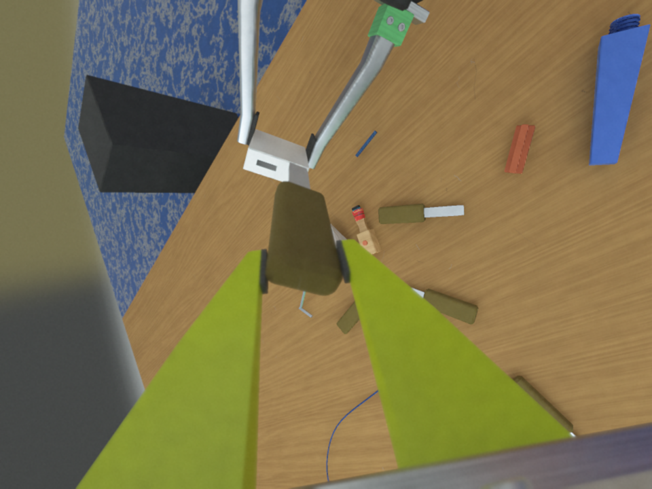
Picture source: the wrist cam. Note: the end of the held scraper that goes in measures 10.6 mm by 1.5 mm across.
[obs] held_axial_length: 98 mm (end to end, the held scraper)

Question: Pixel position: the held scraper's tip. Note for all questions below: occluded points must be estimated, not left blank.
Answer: (298, 165)
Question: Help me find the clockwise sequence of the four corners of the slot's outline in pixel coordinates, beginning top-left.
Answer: (257, 159), (277, 166), (275, 171), (255, 164)
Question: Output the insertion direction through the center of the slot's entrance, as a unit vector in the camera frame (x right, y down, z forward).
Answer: [-0.12, -0.55, 0.83]
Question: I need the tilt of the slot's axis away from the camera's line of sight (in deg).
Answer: 18.7°
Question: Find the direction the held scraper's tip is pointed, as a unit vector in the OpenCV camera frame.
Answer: [-0.10, -0.54, 0.83]
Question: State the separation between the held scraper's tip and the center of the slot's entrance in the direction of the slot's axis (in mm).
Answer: 23.9 mm
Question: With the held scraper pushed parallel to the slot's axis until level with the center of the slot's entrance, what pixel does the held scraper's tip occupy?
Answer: (296, 153)
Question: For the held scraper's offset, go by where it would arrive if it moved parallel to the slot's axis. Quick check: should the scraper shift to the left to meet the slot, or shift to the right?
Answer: It should shift to the left.
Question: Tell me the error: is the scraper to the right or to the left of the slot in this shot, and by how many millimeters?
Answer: To the right, 18.3 millimeters
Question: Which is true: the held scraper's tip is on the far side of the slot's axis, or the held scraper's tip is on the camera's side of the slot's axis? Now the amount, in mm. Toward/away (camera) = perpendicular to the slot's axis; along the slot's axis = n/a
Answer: camera's side, 9.1 mm
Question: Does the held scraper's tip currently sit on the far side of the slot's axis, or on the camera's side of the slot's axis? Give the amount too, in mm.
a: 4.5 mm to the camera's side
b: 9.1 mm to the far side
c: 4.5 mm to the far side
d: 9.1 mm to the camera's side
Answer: d
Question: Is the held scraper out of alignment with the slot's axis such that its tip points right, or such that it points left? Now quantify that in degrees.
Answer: right, 1.0°
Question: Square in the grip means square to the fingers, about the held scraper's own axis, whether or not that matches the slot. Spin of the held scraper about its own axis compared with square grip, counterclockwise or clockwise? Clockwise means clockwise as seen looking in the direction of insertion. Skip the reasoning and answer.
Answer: clockwise
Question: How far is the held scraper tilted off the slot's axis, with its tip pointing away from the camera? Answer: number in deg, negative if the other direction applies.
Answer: +0.3
